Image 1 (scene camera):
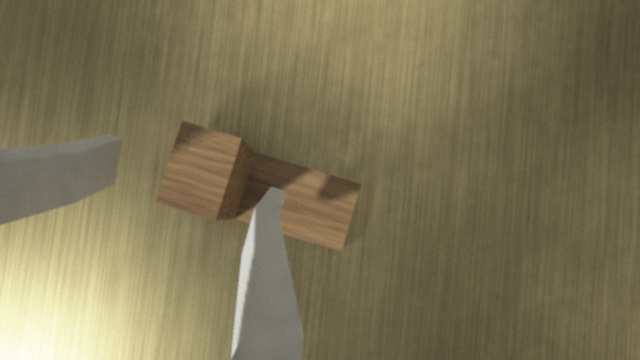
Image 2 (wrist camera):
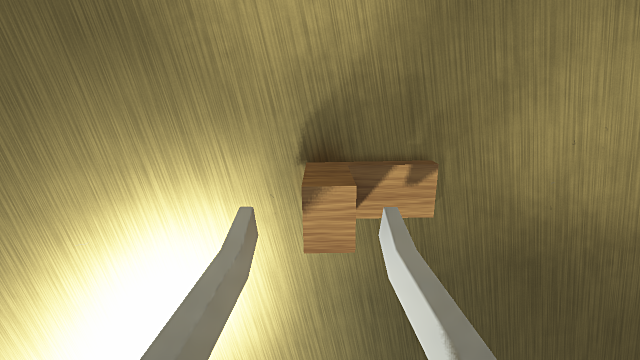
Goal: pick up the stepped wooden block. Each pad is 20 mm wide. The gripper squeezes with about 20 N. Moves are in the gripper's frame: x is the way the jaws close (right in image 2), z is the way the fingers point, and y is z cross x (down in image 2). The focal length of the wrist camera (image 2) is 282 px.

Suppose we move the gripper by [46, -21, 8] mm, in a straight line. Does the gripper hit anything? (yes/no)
yes
